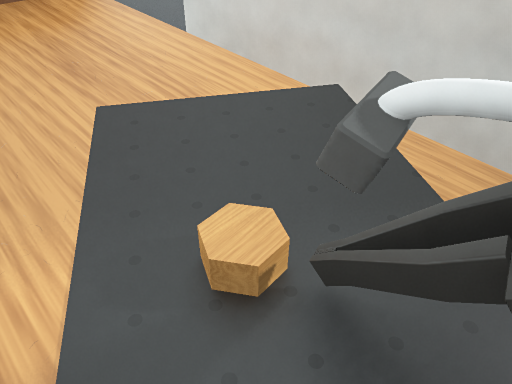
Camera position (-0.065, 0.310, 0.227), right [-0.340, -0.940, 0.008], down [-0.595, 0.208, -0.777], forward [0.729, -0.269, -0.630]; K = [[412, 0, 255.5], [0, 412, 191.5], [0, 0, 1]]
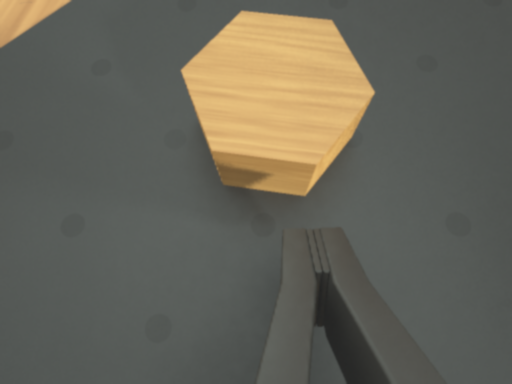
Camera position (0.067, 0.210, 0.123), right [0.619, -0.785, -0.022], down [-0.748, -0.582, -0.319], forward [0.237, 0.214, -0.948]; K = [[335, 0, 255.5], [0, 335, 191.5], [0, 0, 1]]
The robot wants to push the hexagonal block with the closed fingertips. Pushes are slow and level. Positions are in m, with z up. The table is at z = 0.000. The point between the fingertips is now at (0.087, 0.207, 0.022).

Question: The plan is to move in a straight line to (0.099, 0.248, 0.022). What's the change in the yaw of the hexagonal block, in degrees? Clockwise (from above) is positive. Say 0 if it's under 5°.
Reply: 16

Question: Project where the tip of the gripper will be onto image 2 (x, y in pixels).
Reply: (231, 151)

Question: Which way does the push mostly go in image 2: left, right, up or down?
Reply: up

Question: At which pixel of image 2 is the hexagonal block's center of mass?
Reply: (274, 106)

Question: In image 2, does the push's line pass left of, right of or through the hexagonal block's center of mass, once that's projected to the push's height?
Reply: Left of it
